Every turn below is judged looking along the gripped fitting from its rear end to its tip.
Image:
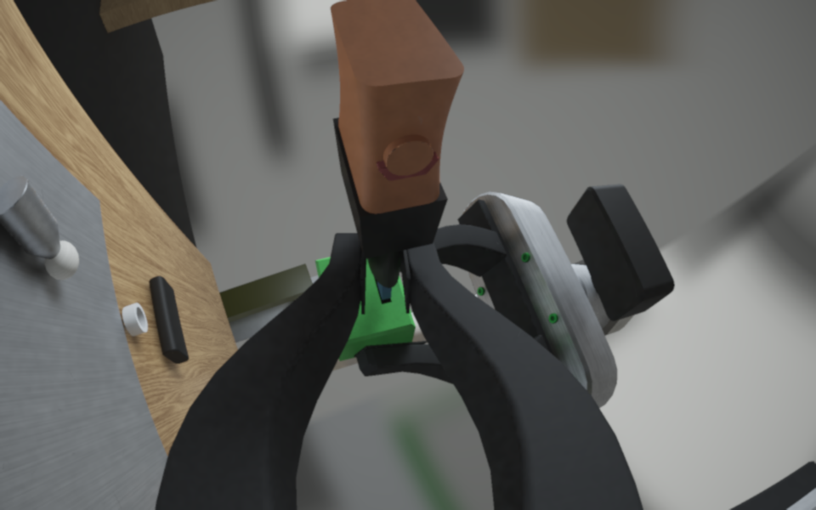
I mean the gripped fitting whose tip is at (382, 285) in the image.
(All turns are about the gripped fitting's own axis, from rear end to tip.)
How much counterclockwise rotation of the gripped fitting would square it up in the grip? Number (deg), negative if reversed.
-14
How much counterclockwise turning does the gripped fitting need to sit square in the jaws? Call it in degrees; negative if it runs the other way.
-14
